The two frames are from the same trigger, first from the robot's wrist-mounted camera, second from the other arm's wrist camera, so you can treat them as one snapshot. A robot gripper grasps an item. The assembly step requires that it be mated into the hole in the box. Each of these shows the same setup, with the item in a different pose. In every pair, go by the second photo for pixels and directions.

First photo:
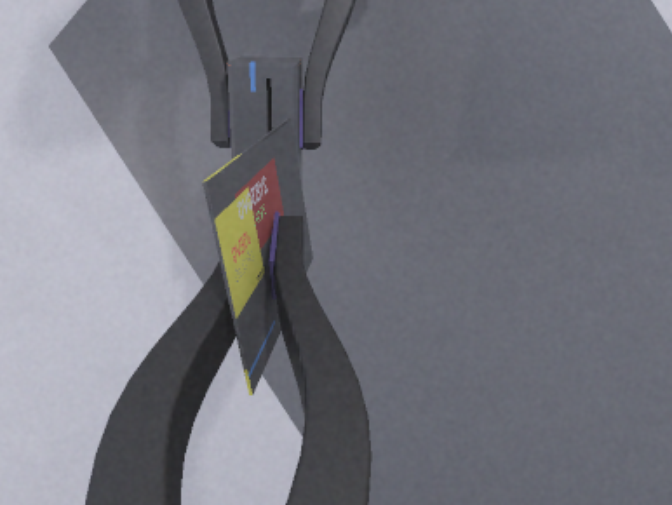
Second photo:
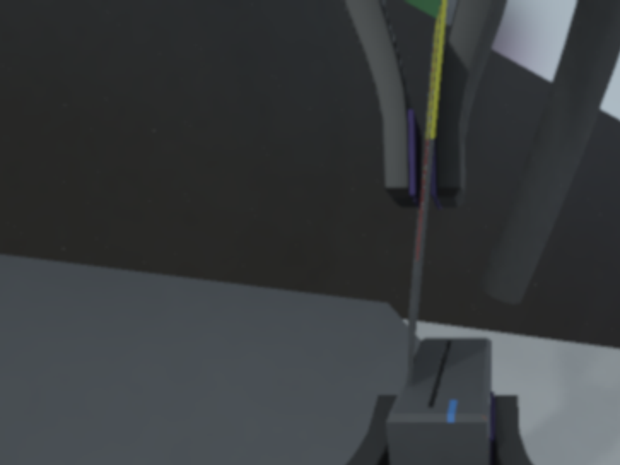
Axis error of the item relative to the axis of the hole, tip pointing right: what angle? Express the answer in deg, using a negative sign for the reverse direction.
-9

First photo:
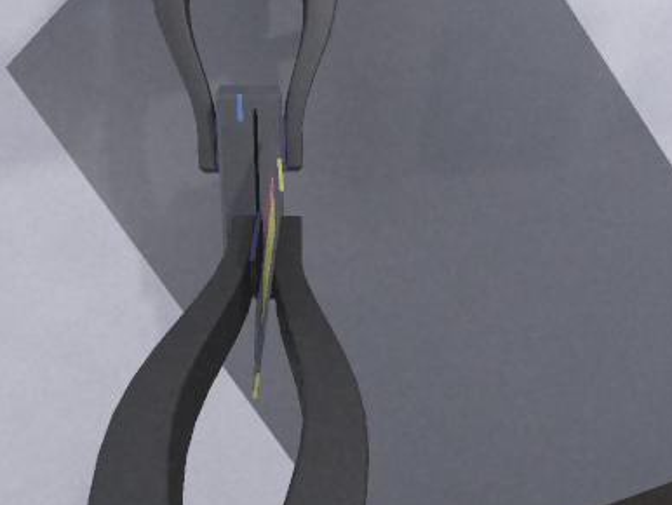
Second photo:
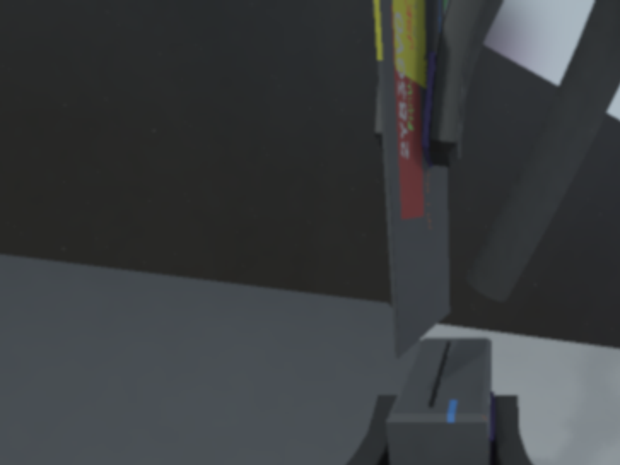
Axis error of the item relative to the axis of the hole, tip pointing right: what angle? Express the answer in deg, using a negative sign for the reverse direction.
-1
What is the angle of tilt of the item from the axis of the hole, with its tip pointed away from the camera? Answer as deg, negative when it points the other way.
-3

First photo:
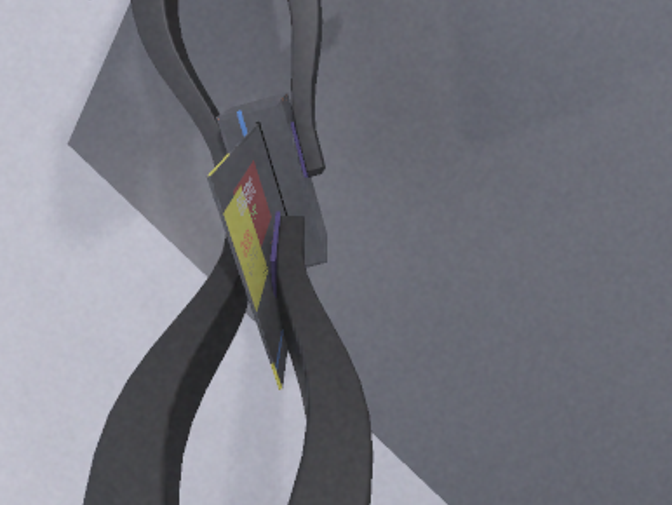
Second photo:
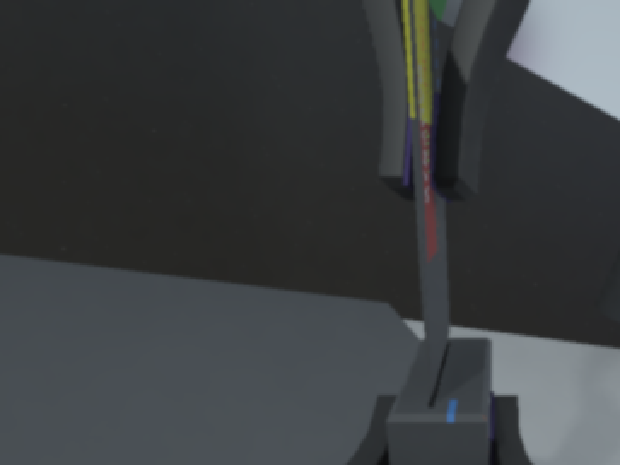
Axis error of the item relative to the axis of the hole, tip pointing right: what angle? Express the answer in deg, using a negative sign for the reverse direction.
0
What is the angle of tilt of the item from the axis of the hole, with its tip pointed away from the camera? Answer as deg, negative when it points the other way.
0

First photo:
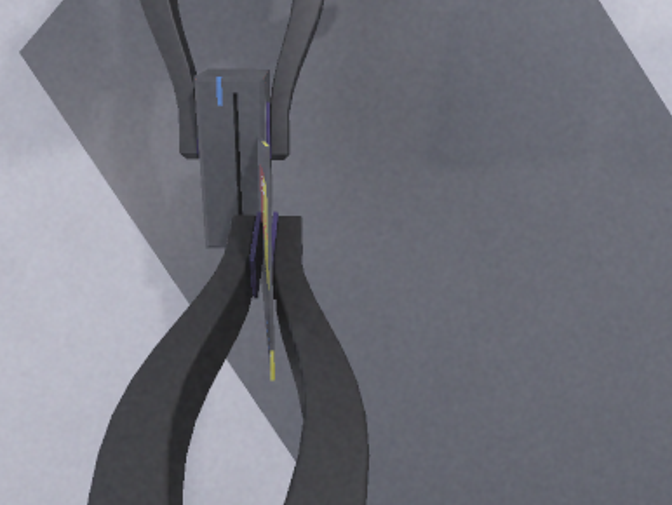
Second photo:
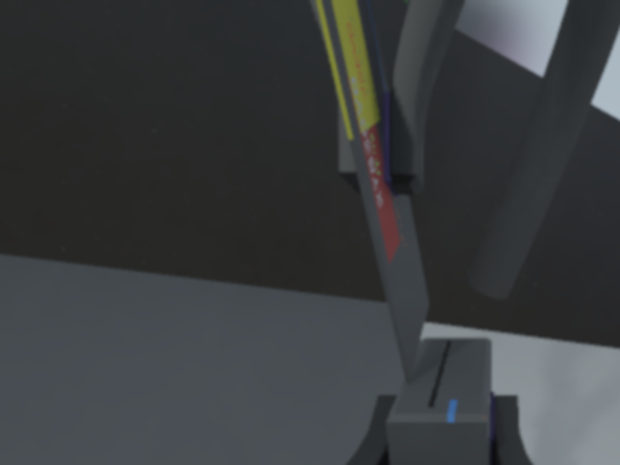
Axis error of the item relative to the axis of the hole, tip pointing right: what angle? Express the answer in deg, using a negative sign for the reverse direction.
+7
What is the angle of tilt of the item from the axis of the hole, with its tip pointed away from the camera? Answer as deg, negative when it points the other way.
+8

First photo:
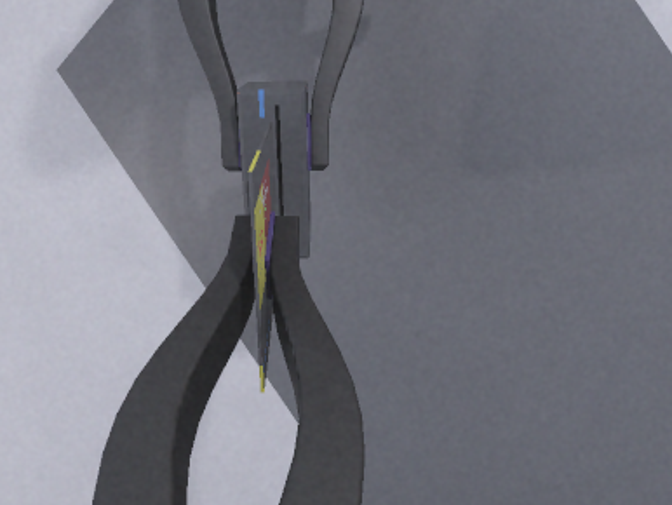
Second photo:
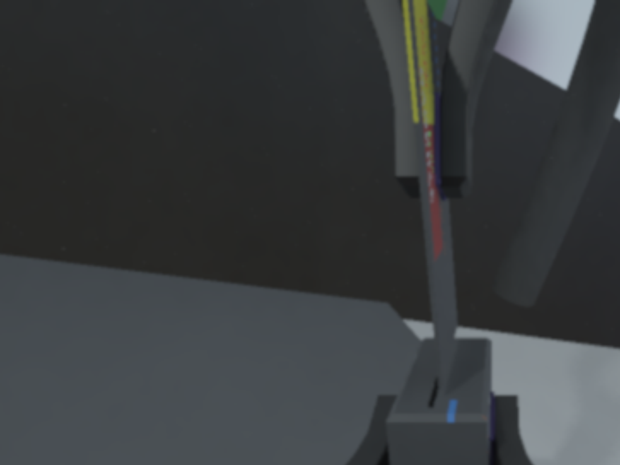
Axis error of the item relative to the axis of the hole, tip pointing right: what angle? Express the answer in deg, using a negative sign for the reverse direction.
+2
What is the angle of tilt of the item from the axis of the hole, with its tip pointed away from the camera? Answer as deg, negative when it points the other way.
+1

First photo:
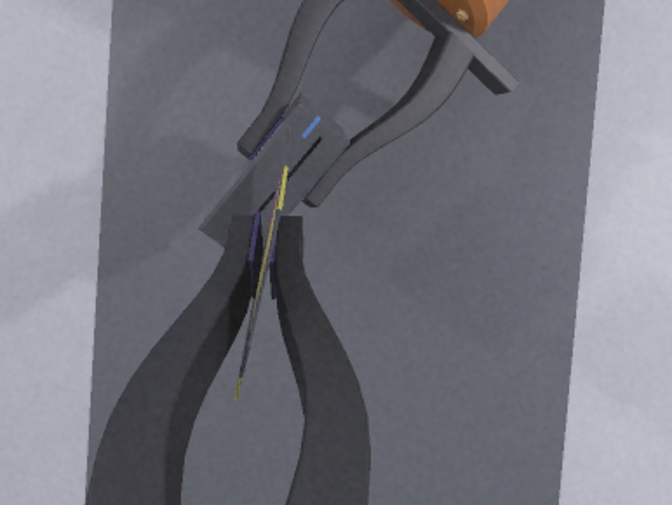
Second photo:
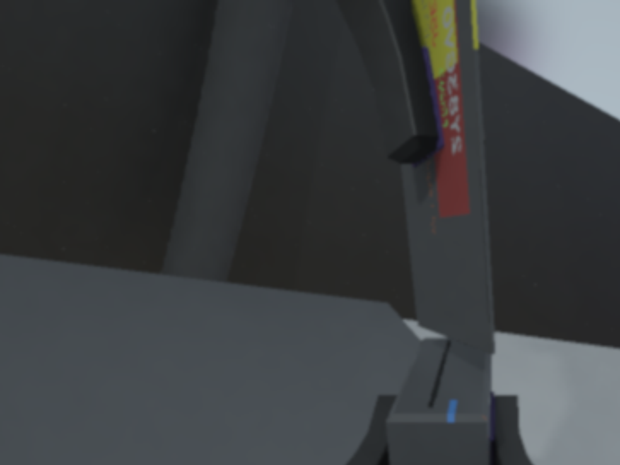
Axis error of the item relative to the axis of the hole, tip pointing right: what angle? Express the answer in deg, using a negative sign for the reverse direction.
+2
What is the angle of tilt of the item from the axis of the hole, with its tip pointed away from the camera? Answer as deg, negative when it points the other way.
-7
